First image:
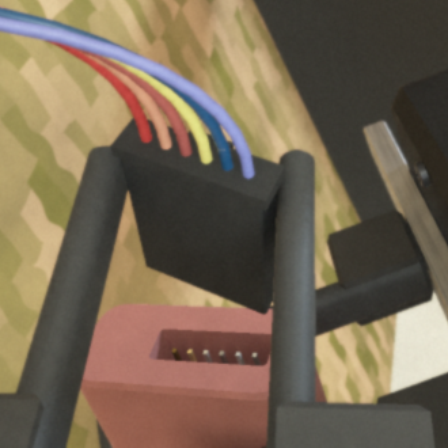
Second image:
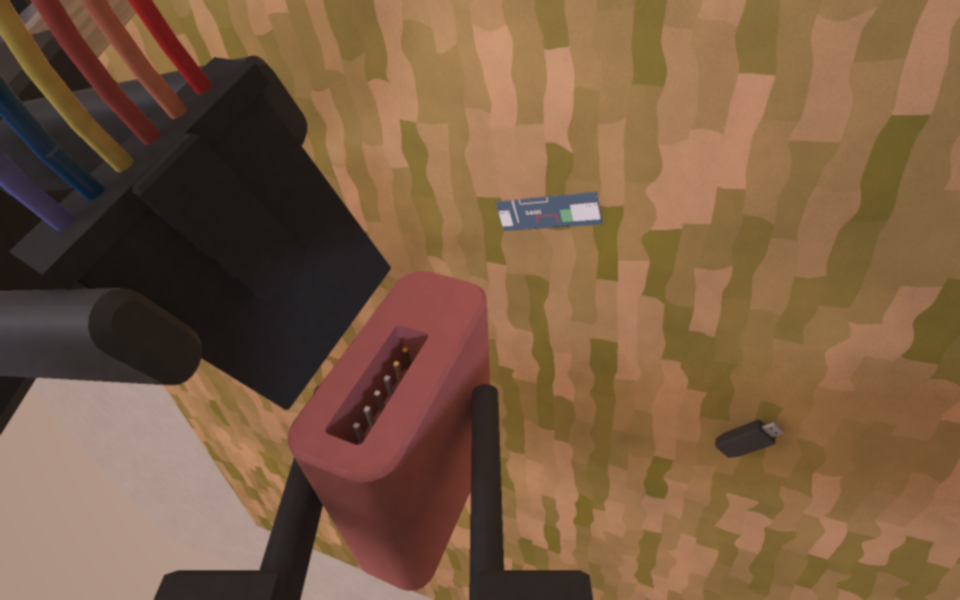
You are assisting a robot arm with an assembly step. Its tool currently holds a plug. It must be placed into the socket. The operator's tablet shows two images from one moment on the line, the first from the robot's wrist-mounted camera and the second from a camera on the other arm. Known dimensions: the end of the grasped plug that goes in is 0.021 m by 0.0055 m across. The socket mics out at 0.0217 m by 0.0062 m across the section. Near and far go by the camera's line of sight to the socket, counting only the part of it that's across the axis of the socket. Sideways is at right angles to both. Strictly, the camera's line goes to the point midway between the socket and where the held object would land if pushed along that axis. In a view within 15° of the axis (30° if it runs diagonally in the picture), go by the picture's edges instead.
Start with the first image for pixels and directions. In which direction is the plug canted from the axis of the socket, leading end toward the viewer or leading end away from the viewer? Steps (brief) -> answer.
Leading end at [212, 276]
20 mm back along its center line: [201, 197]
If it were straight, that would be at [173, 177]
The difference has a component of 24.1 px toward the viewer
At about 4.2 px/mm, that's 24.1 / 4.2 = 5.7 mm
Its back end leans asin(5.7 / 20) = 17° that way, so its leading end points away from the viewer
=> Away
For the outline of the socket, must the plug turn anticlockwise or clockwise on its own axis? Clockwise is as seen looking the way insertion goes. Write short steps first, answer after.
Across its leading end, its midline runs from [153, 252] to [273, 301]
Matched to the socket, that would run from [148, 263] to [277, 289]
So it's rolled about 11° clockwise
=> Anticlockwise
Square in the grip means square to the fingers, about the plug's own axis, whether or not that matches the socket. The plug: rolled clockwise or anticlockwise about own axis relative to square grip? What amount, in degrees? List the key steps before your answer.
Across its leading end, its midline runs from [153, 252] to [273, 301]
Square in the fingers, that would run from [144, 274] to [279, 277]
So it's rolled about 22° clockwise
=> Clockwise, 22°
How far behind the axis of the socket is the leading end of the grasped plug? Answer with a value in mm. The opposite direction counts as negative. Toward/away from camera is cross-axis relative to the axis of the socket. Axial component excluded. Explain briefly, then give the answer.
The first image: leading end at [212, 276], socket at [211, 346]
The second image: leading end at [328, 328], socket at [380, 379]
Let g be the gap along the axis, d the offset away from the first image's camera, and s the offset to the right in the first image
s ≈ 4.3 mm
In the first image it looks 9.2 mm out along the axis: 0.68 g + 0.73 d - 0.02 s = 9.2
In the second image it looks -4.2 mm across the axis (right is positive): 0.99 d - 0.12 s = -4.2
Solving: g = 17.7 mm, d = -3.7 mm
=> -3.7
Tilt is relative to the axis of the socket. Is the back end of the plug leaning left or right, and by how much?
Right, 7°
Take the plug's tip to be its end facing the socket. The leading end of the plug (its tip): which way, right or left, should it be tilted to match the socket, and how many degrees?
Right, 7°
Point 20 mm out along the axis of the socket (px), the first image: [175, 262]
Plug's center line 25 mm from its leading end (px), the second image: [175, 185]
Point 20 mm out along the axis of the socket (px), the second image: [352, 284]
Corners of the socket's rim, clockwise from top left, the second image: [396, 324], [430, 334], [360, 446], [322, 432]
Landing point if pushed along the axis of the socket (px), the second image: [358, 408]
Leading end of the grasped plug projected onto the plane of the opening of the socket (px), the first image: [241, 350]
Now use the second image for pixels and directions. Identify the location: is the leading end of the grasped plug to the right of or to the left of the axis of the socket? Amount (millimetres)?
Left, 4.4 mm
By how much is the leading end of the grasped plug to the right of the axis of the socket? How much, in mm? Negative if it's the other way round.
-4.4
